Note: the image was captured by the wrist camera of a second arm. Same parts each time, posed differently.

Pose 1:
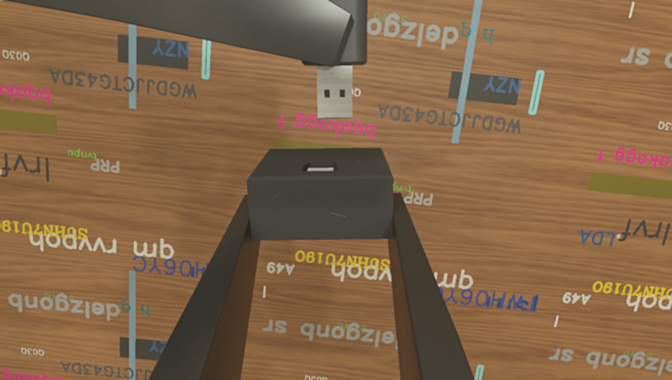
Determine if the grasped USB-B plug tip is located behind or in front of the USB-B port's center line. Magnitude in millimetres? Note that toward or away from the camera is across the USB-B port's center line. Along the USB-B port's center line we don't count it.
In front, 0.2 mm
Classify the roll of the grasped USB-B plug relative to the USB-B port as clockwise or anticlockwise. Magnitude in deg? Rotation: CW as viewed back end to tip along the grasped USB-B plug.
Anticlockwise, 1 degree
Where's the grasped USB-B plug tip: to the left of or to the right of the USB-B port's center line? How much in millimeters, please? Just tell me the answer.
Right, 3.9 mm
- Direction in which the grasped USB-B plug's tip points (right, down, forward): [0.01, 0.96, 0.27]
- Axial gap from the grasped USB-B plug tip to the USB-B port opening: 12.2 mm

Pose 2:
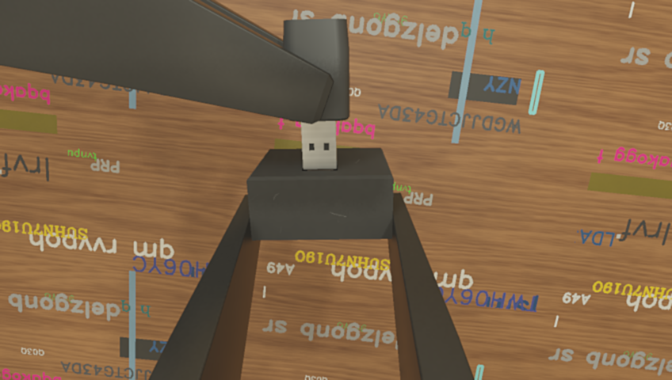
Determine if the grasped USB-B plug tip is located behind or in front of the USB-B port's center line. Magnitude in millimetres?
In front, 0.1 mm
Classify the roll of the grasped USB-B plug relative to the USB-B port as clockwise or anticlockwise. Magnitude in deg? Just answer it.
0 degrees
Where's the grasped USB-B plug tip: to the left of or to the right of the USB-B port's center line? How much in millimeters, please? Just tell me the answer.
0.0 mm
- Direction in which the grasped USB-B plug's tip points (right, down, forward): [0.02, 0.94, 0.33]
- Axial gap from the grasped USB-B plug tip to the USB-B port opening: 0.2 mm

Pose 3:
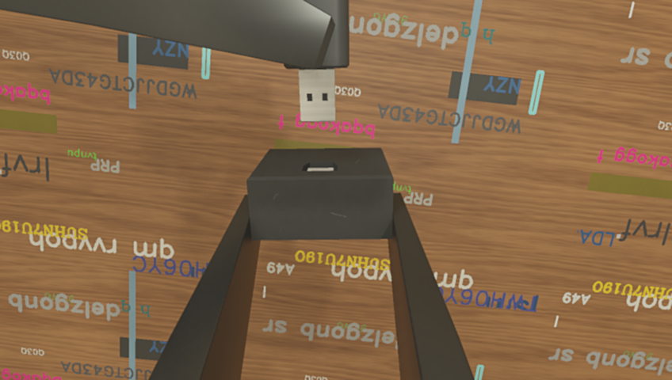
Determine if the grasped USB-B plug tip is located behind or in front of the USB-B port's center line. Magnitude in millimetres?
0.0 mm
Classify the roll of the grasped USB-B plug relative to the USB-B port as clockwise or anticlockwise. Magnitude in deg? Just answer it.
0 degrees
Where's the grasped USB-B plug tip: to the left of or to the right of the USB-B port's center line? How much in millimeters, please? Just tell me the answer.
0.0 mm
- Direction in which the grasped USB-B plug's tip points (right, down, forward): [0.02, 0.95, 0.32]
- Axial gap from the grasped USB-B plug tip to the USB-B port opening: 11.7 mm

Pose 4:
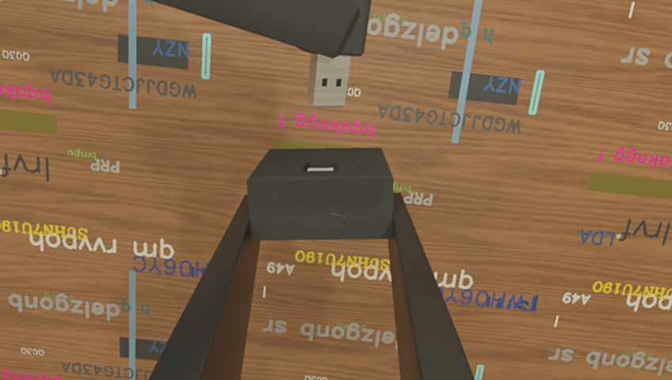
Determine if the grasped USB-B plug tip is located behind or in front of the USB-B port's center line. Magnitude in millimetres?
Behind, 0.8 mm
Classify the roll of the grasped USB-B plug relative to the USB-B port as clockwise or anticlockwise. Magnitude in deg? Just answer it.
Anticlockwise, 25 degrees
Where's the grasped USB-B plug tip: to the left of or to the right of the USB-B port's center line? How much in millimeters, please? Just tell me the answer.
Right, 1.1 mm
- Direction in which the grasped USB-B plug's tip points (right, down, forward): [-0.12, 0.89, 0.44]
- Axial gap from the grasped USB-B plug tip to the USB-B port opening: 15.6 mm

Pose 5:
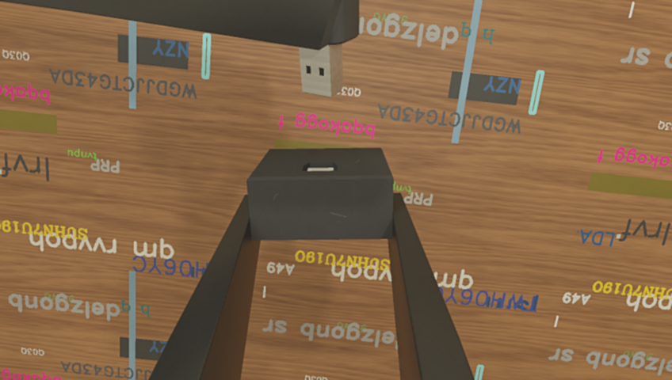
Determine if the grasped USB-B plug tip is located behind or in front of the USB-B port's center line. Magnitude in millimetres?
In front, 0.1 mm
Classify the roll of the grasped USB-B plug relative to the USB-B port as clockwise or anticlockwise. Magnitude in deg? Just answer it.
Clockwise, 31 degrees
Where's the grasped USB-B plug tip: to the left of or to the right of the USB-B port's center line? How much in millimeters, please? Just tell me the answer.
Right, 1.7 mm
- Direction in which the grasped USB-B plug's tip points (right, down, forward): [0.04, 0.84, 0.54]
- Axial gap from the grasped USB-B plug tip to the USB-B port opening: 18.5 mm

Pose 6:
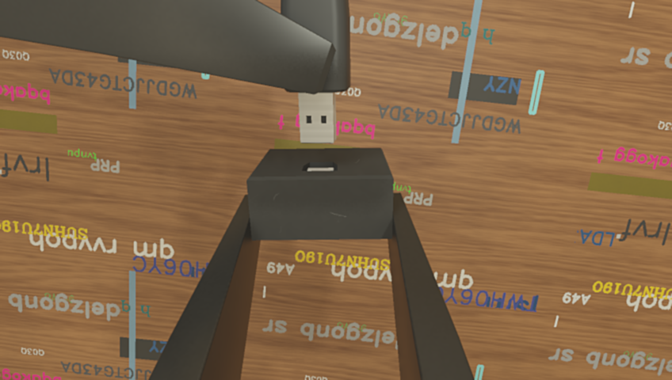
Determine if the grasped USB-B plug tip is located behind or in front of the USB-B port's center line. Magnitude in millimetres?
0.0 mm
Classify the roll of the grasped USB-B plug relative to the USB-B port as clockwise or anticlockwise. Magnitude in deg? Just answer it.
Clockwise, 7 degrees
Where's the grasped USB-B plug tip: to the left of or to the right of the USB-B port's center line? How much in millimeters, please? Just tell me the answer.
0.0 mm
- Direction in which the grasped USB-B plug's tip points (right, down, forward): [0.02, 0.95, 0.32]
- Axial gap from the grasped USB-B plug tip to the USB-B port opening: 6.6 mm

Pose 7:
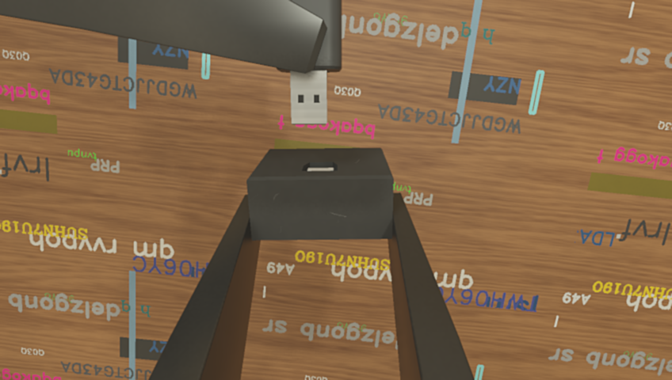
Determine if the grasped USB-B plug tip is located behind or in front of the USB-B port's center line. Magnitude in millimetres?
In front, 3.0 mm
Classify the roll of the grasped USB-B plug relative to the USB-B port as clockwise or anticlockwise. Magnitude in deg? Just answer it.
0 degrees
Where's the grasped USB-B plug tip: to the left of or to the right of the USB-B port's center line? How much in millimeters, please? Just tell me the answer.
Left, 2.1 mm
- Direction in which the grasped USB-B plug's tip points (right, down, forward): [0.01, 0.98, 0.20]
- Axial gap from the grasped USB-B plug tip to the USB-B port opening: 11.2 mm

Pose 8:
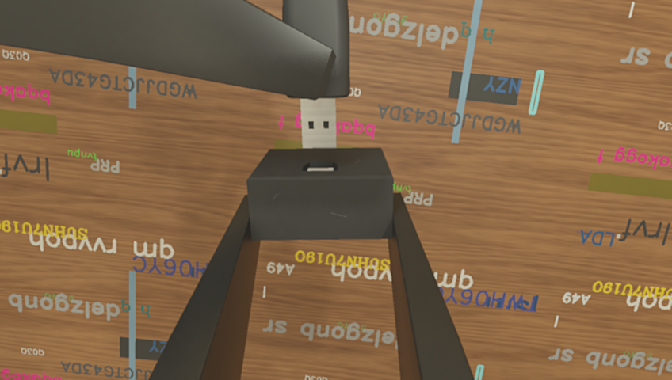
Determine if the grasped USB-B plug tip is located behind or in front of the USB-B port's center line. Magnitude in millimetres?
Behind, 0.1 mm
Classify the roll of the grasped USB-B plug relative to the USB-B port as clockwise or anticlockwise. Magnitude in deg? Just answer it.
0 degrees
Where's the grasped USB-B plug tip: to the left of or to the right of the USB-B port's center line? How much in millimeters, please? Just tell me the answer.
Right, 0.1 mm
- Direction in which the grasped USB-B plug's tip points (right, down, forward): [0.02, 0.95, 0.33]
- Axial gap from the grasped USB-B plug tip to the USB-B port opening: 5.3 mm
